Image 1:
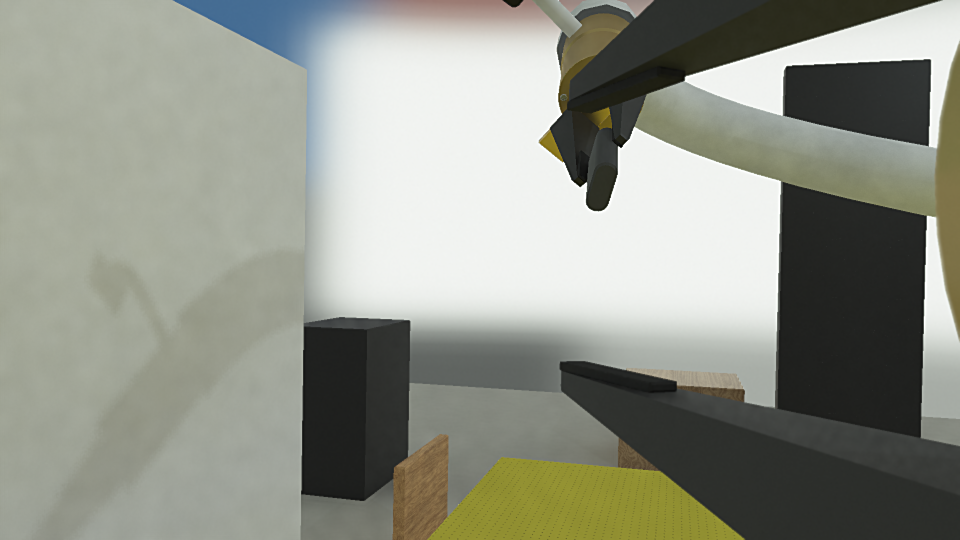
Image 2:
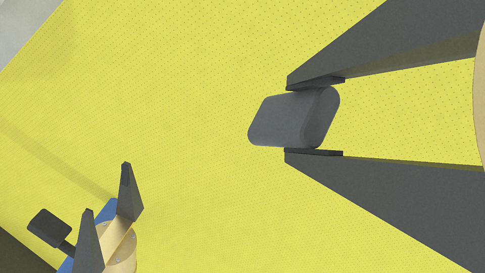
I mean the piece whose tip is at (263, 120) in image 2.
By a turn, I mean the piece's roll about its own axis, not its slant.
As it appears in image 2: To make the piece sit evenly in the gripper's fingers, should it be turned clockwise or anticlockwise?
anticlockwise

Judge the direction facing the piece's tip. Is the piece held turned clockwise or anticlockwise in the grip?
anticlockwise

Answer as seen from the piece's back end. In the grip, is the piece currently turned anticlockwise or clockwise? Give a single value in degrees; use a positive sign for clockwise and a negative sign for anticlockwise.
+27.9
